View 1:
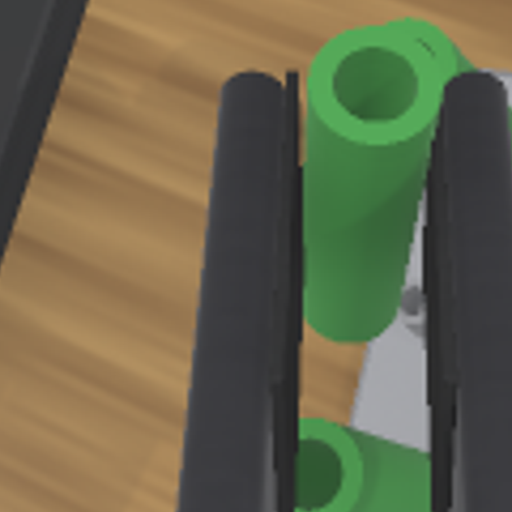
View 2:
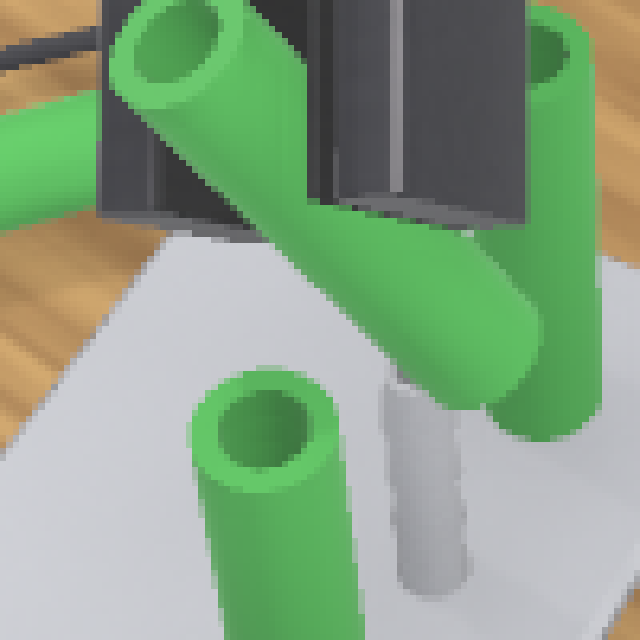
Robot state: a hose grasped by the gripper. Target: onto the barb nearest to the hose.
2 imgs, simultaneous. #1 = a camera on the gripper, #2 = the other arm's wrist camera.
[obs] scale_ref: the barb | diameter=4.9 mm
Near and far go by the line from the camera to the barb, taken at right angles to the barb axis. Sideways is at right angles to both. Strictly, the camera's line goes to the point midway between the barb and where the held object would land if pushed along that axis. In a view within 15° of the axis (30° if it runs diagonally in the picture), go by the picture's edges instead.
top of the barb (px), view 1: (414, 301)
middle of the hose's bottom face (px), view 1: (349, 296)
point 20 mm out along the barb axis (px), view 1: (325, 250)
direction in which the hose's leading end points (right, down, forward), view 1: [-0.05, 0.41, 0.91]
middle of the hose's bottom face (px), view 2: (481, 350)
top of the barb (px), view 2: (414, 369)
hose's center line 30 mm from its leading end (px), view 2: (229, 94)
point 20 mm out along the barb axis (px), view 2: (394, 162)
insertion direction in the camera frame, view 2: [0.01, 0.71, 0.71]
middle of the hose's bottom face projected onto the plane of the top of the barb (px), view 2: (483, 383)
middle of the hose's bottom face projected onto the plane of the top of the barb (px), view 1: (363, 304)

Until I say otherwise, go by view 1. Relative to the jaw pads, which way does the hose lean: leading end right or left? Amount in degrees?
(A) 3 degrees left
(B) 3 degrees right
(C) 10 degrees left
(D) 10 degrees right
A

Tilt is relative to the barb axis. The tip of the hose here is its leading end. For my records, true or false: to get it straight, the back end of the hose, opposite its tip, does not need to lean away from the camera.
False

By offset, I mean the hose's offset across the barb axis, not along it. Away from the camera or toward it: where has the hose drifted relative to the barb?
Away from it

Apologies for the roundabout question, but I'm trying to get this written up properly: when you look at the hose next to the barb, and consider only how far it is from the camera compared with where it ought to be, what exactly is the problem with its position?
It's too far from the camera

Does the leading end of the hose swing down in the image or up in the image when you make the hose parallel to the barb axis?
up

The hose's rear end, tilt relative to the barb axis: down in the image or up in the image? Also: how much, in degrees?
up, 21 degrees
